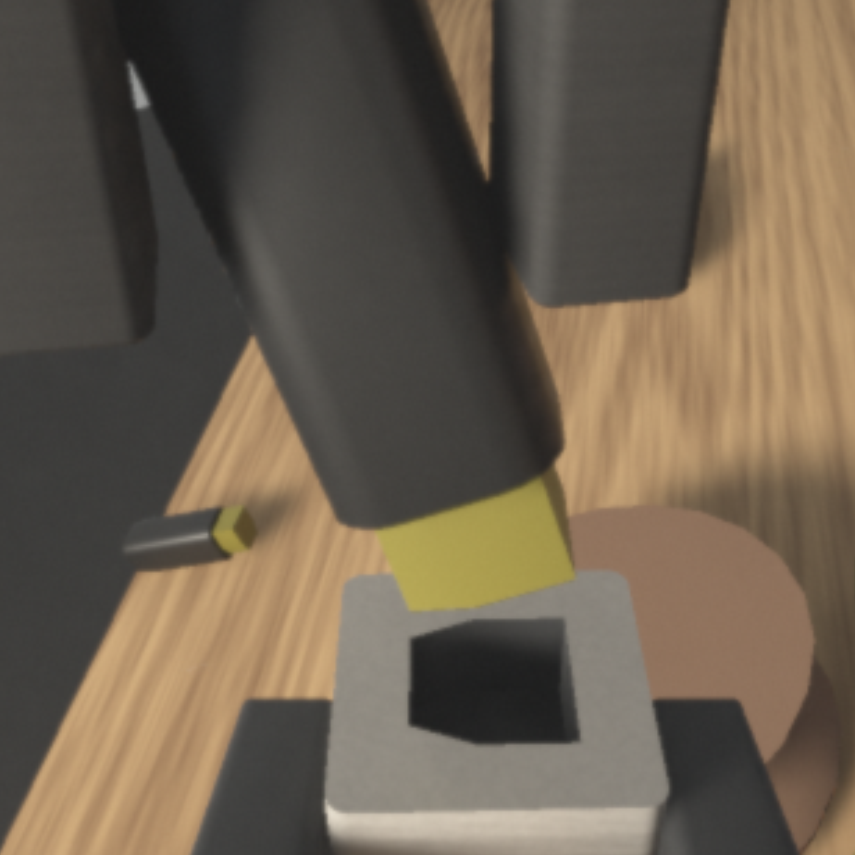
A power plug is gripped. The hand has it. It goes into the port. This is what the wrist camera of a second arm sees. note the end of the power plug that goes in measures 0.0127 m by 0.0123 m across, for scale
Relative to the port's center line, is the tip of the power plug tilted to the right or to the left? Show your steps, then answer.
Tip at [491, 559]
30 mm back along its center line: [342, 172]
If it were straight, that would be at [498, 173]
The difference has a component of 162.7 px to the left
At about 16.39 px/mm, that's 162.7 / 16.39 = 9.9 mm
Its back end leans asin(9.9 / 30) = 19° that way, so its tip points to the right
Answer: Right
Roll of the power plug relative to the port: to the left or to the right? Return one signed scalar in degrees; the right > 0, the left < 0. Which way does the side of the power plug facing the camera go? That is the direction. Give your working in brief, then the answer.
Across its tip, its midline runs from [414, 581] to [571, 536]
Matched to the port, that would run from [414, 581] to [571, 535]
So it's rolled about 0°
Answer: 0
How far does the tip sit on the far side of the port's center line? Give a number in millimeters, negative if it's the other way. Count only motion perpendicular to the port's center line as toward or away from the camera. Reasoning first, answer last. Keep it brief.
Tip at [491, 559], port at [490, 678]
Gap along the axis ≈ 10.6 mm
Pushed straight in, it lands at [490, 658]
Its miss has a component of 20.2 px further from the camera
Scale that way ≈ 9.26 px/mm
Offset = 20.2 / 9.26 = 2.2 mm
Answer: 2.2
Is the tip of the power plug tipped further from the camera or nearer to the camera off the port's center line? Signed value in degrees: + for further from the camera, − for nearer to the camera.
-10
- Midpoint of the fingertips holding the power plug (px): [336, 271]
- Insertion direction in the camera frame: [0.00, 0.79, 0.62]
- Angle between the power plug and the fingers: 22°
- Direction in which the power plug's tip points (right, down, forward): [0.32, 0.84, 0.43]
